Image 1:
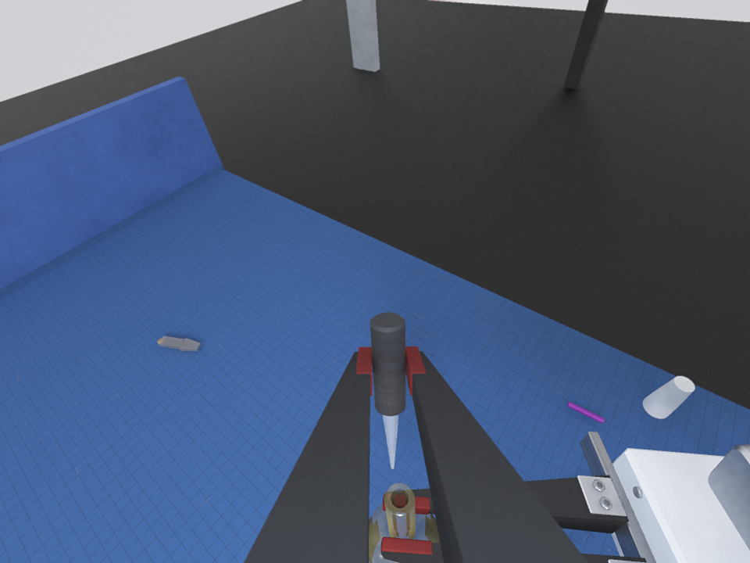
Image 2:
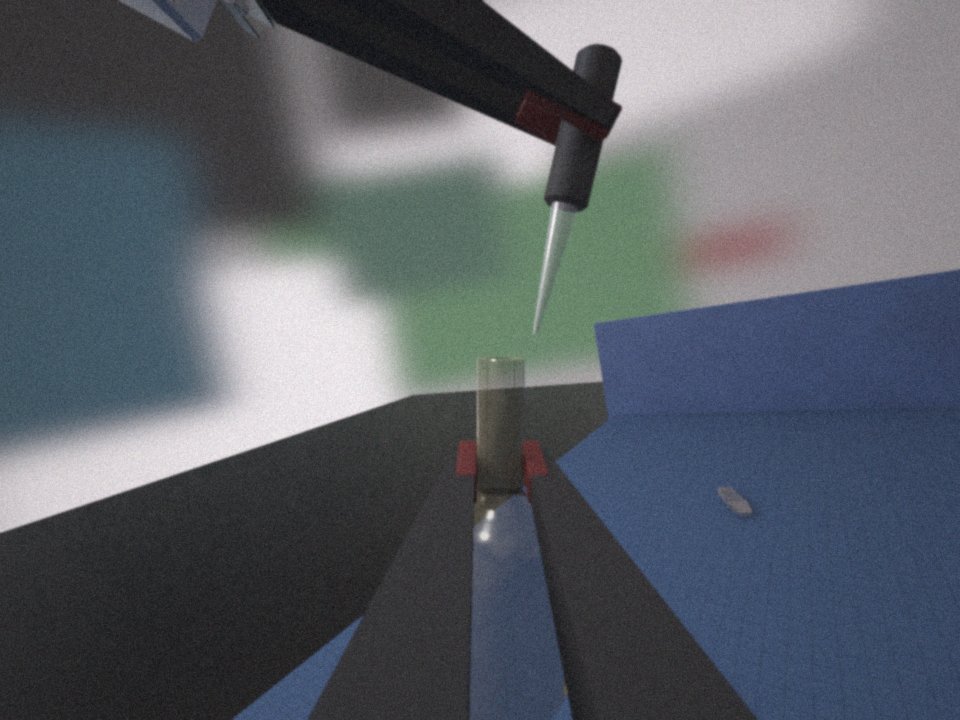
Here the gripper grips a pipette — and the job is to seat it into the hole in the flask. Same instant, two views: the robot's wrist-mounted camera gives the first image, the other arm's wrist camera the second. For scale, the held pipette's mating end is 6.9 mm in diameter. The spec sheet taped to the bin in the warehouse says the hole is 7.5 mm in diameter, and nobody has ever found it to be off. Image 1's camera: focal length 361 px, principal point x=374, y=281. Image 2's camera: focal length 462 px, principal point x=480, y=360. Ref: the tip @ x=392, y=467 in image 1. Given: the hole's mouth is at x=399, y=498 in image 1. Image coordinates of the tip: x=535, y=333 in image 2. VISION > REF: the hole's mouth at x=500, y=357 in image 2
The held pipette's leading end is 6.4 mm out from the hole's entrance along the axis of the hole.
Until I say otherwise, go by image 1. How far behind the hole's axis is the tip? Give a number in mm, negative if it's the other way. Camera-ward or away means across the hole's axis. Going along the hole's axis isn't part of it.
9.8
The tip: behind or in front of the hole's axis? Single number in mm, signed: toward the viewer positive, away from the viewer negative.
-9.8
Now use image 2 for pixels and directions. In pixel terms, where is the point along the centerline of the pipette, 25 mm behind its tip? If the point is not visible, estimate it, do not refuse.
x=556, y=243
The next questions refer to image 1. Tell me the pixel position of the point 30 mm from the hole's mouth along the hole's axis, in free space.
x=397, y=464
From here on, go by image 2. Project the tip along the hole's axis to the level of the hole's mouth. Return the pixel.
x=534, y=357
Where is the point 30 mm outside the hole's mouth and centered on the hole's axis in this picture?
x=501, y=244
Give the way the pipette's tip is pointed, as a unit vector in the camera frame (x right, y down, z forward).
[-0.22, 0.97, 0.09]
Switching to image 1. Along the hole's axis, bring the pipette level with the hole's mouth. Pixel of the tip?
x=393, y=474
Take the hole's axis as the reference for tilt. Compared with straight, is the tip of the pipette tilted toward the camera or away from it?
The tip is tilted 12° toward the camera.
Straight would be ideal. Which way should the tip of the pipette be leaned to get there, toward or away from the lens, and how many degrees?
Away from the lens, 12°
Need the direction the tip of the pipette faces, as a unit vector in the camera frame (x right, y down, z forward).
[0.04, 0.90, 0.43]
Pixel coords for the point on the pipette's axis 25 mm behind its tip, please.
x=391, y=424
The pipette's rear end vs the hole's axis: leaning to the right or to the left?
Right
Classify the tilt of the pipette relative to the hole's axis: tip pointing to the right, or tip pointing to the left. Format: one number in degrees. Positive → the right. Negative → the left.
-2
